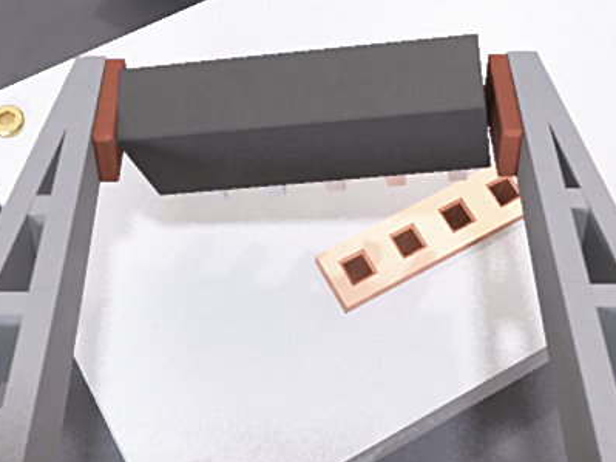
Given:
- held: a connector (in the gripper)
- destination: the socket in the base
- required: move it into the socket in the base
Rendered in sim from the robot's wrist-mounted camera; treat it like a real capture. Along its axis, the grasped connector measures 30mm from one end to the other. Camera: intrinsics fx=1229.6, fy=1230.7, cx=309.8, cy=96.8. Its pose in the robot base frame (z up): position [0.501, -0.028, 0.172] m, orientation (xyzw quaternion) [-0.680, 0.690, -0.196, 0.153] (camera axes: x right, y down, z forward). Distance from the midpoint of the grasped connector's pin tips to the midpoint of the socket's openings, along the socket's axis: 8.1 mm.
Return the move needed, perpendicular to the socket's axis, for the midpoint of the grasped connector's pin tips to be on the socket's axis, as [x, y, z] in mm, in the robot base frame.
[-1.3, -17.3, 0.0]

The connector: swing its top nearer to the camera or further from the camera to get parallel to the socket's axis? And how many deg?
7 deg further

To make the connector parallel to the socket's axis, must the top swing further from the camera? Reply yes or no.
Yes

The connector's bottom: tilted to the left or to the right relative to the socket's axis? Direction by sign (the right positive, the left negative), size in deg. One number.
+11

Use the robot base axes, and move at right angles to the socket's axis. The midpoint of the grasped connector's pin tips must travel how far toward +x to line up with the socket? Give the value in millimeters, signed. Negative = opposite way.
-1

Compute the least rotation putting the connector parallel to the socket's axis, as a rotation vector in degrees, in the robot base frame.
[13, 3, 0]

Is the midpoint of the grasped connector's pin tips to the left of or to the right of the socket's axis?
Left

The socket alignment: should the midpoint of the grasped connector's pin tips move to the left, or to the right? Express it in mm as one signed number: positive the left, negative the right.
-17

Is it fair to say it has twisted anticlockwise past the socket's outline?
No

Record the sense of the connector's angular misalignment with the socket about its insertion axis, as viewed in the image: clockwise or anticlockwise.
clockwise

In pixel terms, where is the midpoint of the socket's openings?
(457, 215)

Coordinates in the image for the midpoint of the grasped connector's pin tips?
(336, 182)

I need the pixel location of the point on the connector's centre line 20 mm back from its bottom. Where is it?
(310, 122)

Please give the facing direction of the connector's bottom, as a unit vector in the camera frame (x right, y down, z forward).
[0.17, 0.41, 0.89]

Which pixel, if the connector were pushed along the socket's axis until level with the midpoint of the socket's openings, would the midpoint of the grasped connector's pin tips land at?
(332, 207)

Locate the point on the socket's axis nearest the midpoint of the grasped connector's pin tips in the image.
(467, 191)
